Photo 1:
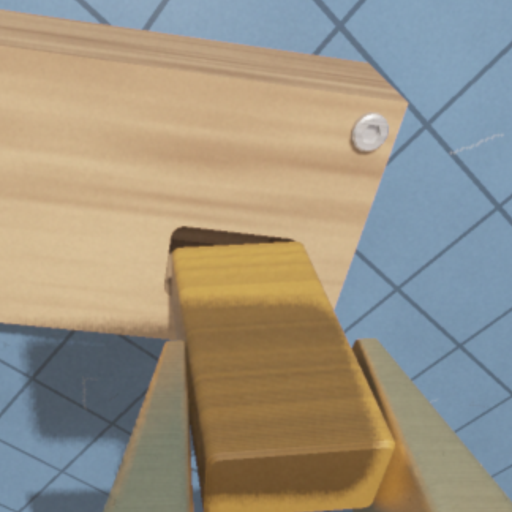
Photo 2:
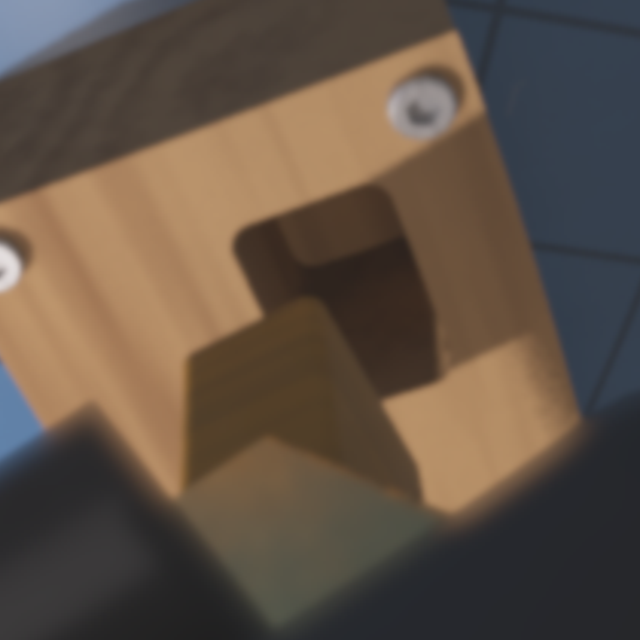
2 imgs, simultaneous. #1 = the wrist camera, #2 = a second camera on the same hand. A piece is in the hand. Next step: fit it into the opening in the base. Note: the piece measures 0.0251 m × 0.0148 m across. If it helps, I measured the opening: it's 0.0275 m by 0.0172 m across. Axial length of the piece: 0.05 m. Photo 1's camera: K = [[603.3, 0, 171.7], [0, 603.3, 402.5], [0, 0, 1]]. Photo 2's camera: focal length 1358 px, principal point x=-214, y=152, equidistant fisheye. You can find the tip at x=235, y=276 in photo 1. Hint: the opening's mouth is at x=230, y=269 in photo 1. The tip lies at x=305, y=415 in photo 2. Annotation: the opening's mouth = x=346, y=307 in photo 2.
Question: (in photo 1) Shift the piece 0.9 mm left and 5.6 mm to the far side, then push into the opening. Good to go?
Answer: Not yet. Tilt the piece's back end 4° left and 5° to the near side, pivoting on its tip. Turn it 8° clockwise, as seen from its back end. Then make that move, and slide it straight in.
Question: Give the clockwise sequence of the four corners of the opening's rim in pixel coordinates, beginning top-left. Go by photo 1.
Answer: x=172, y=224, x=302, y=239, x=282, y=309, x=162, y=296
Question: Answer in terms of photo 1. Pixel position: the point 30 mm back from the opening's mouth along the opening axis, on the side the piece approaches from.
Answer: x=243, y=352
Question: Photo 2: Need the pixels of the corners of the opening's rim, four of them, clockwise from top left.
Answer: x=222, y=233, x=383, y=175, x=459, y=376, x=311, y=423
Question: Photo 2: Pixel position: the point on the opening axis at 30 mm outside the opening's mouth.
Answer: x=368, y=521
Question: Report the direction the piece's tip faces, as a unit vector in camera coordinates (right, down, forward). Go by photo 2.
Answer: [0.26, -0.43, 0.87]
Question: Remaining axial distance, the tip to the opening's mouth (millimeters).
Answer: 13.0 mm
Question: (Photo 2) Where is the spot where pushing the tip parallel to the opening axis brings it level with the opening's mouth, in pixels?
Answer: x=299, y=331
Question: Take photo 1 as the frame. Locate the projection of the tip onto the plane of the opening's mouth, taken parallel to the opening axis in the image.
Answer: x=230, y=244
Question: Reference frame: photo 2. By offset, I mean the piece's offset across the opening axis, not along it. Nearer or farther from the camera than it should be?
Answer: farther
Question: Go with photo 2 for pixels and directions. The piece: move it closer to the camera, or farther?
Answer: Closer
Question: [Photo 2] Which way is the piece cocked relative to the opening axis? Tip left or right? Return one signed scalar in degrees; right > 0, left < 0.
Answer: -2
